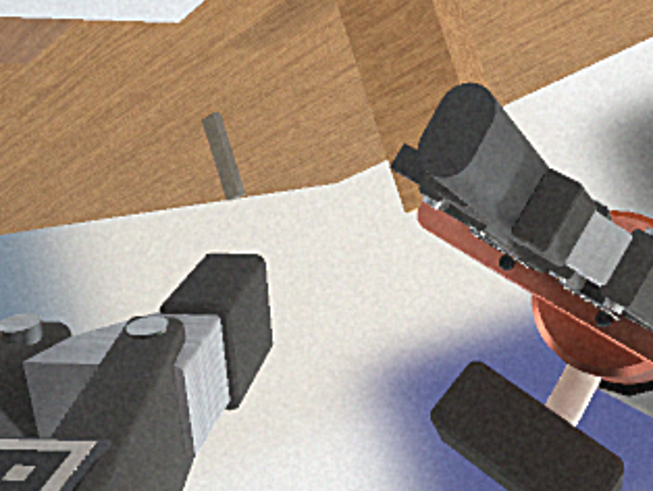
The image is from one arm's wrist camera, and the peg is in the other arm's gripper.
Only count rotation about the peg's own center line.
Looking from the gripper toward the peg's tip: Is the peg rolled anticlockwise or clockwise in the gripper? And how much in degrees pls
Clockwise, 3 degrees

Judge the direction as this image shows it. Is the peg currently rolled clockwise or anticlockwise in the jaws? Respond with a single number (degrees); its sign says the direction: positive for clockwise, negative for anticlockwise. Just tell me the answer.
-3

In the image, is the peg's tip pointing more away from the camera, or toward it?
Toward

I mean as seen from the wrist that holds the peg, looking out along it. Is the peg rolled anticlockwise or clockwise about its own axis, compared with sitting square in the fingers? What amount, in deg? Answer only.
Clockwise, 3 degrees
